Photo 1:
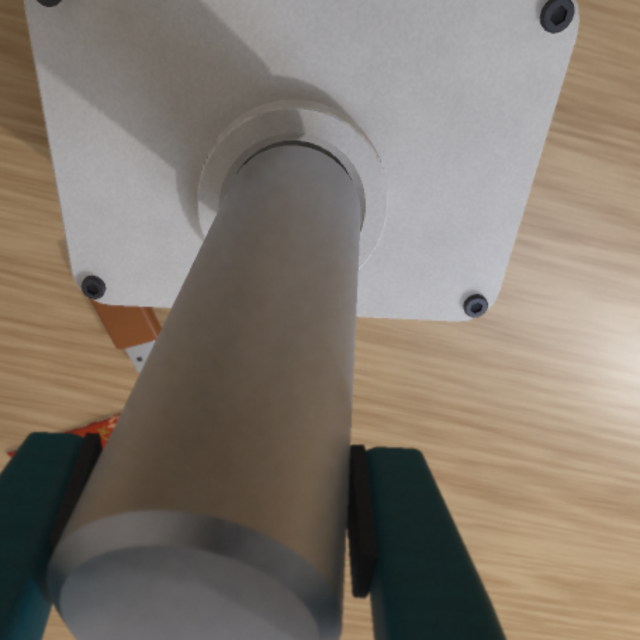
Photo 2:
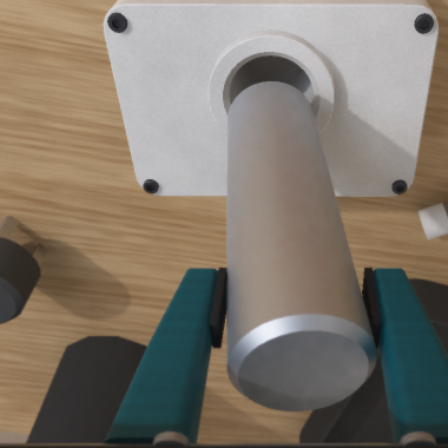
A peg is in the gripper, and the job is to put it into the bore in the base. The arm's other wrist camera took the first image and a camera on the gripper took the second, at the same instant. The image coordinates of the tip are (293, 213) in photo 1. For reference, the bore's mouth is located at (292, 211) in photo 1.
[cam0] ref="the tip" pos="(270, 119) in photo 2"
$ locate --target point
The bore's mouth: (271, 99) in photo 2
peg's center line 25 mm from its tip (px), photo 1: (280, 265)
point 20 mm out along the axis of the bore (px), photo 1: (292, 249)
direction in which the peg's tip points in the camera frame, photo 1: [0.12, -0.65, 0.75]
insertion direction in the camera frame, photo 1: [0.02, -0.66, 0.75]
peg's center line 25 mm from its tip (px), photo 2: (275, 159)
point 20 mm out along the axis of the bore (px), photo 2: (269, 127)
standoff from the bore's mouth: 0.0089 m
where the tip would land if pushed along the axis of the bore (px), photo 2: (271, 107)
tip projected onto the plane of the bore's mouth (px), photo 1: (293, 198)

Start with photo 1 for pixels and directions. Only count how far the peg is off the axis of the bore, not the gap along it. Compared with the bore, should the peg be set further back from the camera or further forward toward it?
Further back

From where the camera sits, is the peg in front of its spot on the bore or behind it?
in front

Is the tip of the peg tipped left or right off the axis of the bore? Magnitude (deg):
6° right

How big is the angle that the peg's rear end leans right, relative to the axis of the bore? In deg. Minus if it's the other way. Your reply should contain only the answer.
-6
